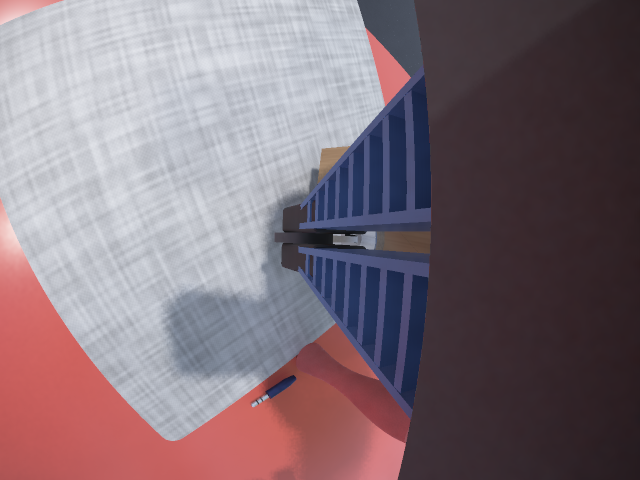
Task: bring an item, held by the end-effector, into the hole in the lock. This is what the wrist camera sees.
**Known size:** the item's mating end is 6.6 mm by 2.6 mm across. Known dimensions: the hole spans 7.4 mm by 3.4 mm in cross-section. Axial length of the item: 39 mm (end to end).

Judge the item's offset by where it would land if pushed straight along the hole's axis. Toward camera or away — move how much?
4 mm away from the camera.
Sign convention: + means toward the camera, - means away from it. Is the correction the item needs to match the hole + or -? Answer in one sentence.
The correction is -.
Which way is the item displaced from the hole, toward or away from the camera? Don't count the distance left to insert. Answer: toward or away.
toward
